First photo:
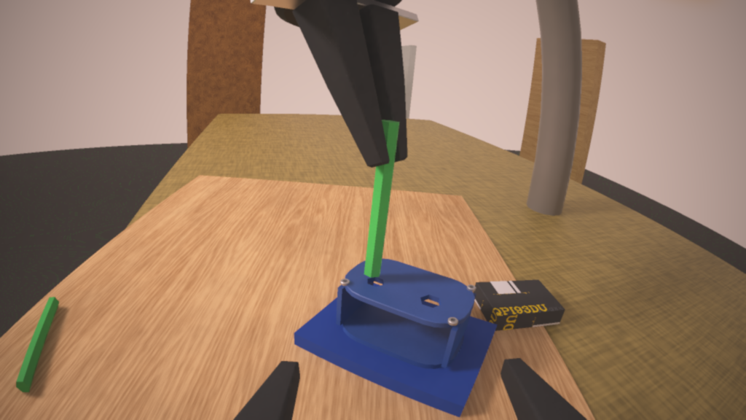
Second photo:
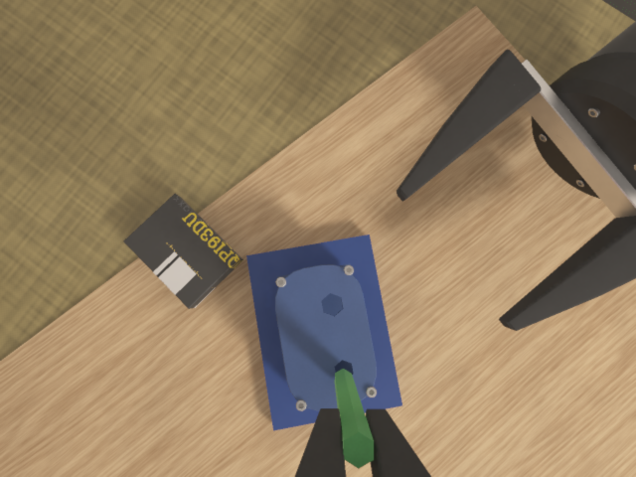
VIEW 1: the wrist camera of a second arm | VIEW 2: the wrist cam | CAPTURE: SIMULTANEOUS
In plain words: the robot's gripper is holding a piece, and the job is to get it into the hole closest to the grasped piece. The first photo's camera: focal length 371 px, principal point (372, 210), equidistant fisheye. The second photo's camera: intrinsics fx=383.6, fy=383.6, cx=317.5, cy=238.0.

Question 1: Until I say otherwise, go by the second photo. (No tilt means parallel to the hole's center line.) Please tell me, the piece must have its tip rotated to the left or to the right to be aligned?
To the left.

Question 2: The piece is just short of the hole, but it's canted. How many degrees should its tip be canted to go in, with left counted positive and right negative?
+2°

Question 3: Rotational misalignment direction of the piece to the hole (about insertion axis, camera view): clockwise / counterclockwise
clockwise

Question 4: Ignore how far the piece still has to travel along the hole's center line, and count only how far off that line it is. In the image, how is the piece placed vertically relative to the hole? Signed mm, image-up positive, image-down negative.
-3.4 mm

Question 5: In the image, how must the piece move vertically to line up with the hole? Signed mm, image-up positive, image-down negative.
+3.4 mm
